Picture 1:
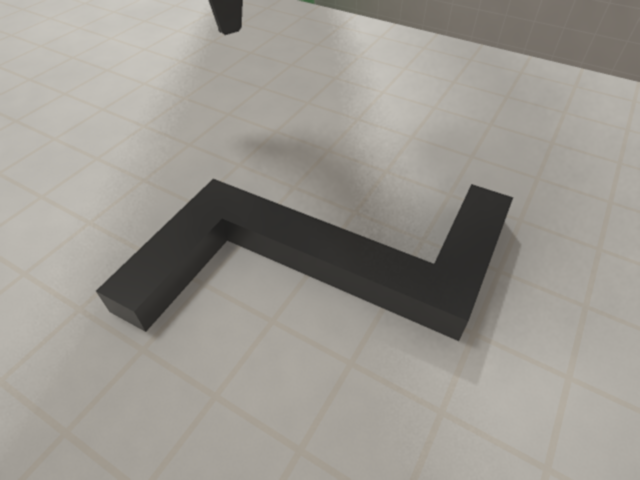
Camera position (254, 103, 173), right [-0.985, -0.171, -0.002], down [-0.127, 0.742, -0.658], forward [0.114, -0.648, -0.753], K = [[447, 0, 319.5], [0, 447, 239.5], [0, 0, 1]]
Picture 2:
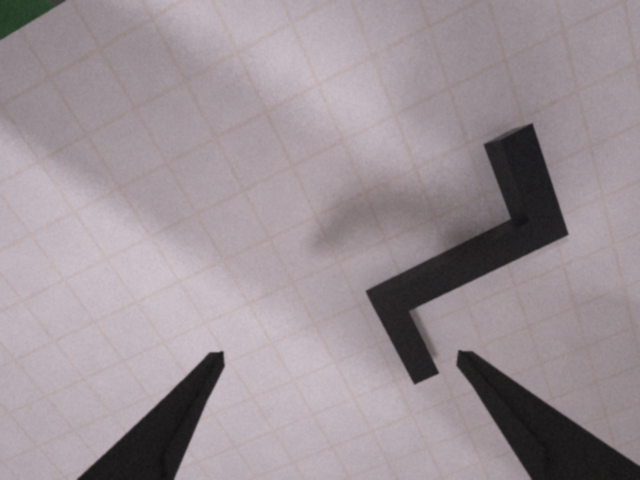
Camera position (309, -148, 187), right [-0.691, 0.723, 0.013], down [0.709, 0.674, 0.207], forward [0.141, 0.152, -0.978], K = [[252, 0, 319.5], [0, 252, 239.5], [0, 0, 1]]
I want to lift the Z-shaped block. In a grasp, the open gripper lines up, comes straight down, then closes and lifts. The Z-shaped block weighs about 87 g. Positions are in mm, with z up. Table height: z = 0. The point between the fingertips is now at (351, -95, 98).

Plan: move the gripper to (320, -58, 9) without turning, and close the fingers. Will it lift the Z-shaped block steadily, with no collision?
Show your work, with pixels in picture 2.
Open fingertips: (332, 282) and (456, 281)
Their height above the table: 9 mm
Way in: a finger hits the Z-shaped block at (463, 281).
Answer: No
